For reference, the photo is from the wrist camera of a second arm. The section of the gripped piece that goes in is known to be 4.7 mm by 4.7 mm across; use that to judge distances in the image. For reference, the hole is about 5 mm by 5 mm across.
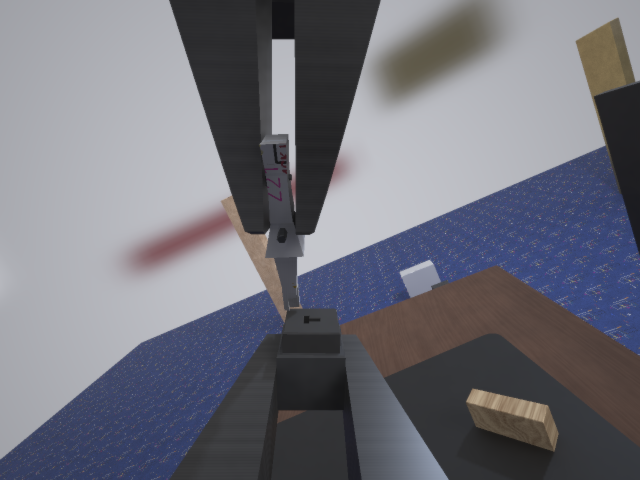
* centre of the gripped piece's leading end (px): [292, 305]
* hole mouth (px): [311, 319]
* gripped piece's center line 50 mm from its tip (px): [275, 148]
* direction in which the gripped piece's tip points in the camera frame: [0.03, 0.85, 0.52]
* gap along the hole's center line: 1.5 mm
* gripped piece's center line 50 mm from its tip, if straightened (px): [292, 143]
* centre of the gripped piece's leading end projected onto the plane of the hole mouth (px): [292, 309]
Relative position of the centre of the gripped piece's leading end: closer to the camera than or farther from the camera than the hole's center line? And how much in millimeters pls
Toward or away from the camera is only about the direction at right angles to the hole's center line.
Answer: farther, 6.9 mm
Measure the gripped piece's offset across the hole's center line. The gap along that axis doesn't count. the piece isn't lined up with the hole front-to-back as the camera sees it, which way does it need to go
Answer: forward, toward the camera
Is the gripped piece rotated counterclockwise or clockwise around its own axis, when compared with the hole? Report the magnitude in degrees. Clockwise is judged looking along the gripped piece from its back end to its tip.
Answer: Unclear from this view: probably between 23.0 degrees clockwise and 9.0 degrees counterclockwise. A closer look or another angle would help.
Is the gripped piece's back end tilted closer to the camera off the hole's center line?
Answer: yes
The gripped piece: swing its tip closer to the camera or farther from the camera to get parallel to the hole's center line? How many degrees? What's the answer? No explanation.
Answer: closer, 18.9 degrees
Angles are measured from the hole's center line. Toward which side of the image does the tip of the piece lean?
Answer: Right
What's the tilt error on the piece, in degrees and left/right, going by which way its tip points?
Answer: 3.8° right
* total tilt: 19.2 degrees
